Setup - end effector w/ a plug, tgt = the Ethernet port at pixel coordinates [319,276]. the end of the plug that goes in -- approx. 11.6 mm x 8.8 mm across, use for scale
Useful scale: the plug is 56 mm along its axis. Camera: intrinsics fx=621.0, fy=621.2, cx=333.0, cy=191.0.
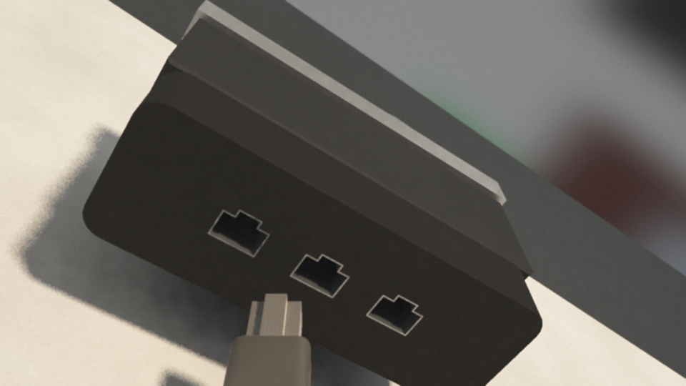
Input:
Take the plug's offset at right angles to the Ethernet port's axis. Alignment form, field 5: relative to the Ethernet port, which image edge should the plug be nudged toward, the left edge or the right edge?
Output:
Right edge
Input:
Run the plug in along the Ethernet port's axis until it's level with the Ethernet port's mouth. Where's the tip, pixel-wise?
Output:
x=281, y=280
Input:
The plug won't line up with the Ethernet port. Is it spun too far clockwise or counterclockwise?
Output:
It's spun 33° too far counterclockwise.
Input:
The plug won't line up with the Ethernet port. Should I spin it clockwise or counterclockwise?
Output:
Spin it 33° clockwise.
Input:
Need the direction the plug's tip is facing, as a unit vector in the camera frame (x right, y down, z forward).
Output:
[0.00, -0.48, 0.88]
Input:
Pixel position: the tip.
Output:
x=277, y=311
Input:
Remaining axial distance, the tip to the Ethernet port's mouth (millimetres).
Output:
12.2 mm
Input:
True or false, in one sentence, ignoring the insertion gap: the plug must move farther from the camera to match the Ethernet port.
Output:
False, it must not move farther from the camera.
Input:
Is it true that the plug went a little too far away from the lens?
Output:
Yes
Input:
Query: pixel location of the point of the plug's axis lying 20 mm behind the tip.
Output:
x=269, y=373
